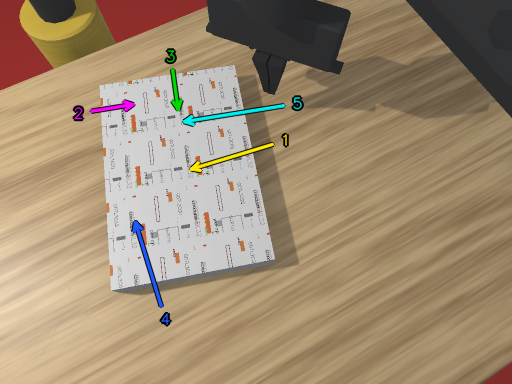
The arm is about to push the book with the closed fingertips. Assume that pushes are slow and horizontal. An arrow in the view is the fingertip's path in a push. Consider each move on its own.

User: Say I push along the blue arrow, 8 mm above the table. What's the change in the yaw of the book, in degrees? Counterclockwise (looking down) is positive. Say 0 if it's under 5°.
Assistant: -19

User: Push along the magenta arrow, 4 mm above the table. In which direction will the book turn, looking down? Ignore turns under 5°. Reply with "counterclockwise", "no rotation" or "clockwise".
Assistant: clockwise
